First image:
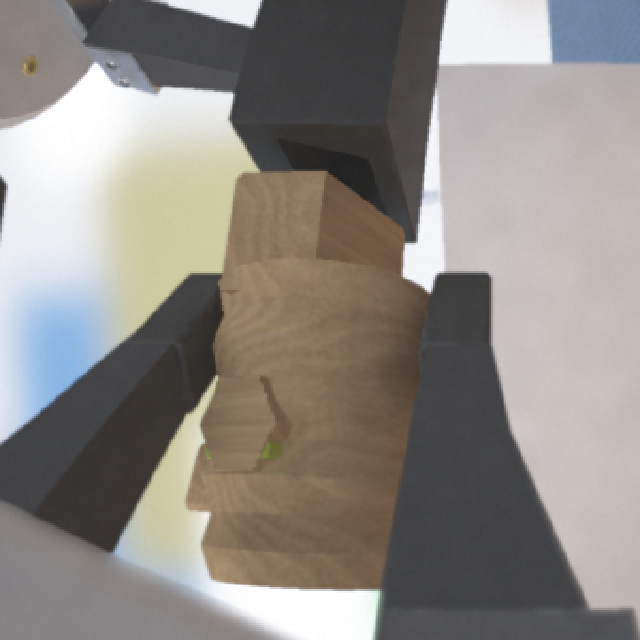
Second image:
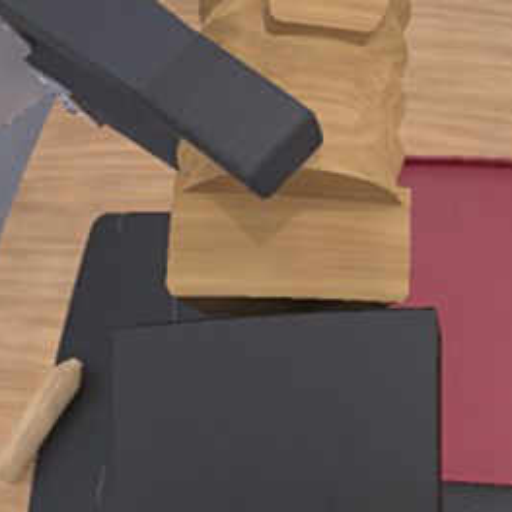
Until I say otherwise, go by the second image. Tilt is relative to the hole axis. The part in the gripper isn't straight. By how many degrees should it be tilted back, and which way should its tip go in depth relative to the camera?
3°, tip away from the camera

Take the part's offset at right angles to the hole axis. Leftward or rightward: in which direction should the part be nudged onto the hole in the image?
Rightward
